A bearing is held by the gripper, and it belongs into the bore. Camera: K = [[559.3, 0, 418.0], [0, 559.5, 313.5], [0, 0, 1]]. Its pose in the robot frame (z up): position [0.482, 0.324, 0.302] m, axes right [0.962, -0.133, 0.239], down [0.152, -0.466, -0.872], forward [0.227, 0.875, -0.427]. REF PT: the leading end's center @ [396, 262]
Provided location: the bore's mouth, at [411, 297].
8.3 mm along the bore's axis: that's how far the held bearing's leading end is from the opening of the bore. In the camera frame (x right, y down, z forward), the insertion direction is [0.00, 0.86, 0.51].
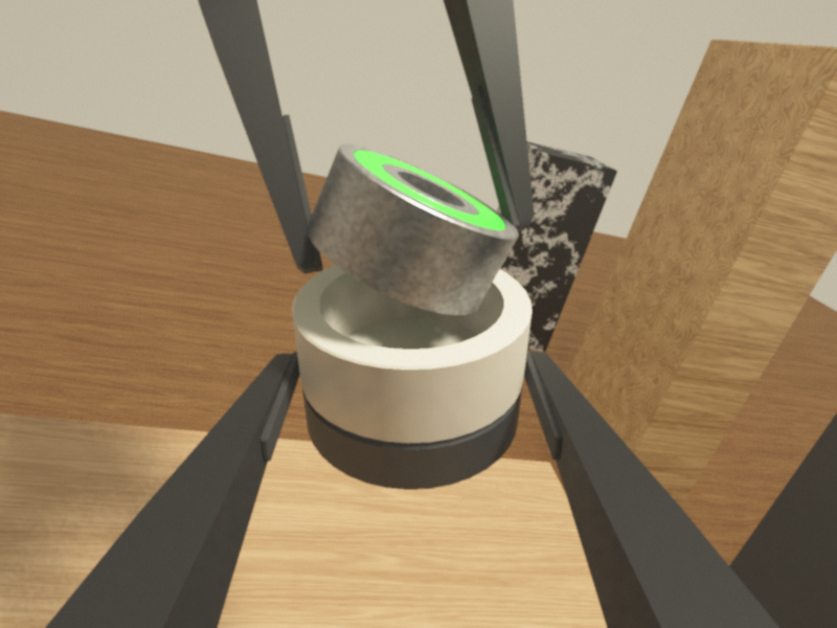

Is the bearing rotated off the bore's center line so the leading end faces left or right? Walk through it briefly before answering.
Leading end at [396, 262]
10 mm back along its center line: [417, 218]
If it were straight, that would be at [395, 214]
The difference has a component of 22.4 px right
At about 5.22 px/mm, that's 22.4 / 5.22 = 4.3 mm
Its tail end leans asin(4.3 / 10) = 25° that way, so its leading end points left
Final answer: Left
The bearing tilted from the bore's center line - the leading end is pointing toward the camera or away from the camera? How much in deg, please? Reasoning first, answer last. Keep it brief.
If it were straight, the bearing would be seen about 65° from end-on
It's seen about 72° from end-on
Its tail end leans 72 - 65 = 7° away from the camera, so its leading end points toward the camera
Final answer: 7° toward
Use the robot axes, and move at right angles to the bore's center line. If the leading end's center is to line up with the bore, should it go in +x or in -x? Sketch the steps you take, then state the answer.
Move right ≈ 3.1 mm, along [0.97, -0.11, 0.24]
Move away from the camera ≈ 0.5 mm, along [0.09, 0.99, 0.07]
x: 3.1 × 0.97 + 0.5 × 0.09 = 3.1 mm
Final answer: +x
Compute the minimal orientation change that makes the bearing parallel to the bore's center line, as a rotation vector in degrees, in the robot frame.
[3, -26, 0]
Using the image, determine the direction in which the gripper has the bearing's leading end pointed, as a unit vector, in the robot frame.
[-0.20, -0.01, -0.98]
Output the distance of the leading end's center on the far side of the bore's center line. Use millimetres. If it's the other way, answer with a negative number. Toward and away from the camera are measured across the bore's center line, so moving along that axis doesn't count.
-0.5
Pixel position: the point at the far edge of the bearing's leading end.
[393, 234]
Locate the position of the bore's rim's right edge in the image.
[503, 296]
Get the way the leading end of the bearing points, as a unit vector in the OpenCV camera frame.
[-0.43, 0.83, 0.36]
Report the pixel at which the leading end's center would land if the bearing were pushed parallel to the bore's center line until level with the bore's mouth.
[396, 299]
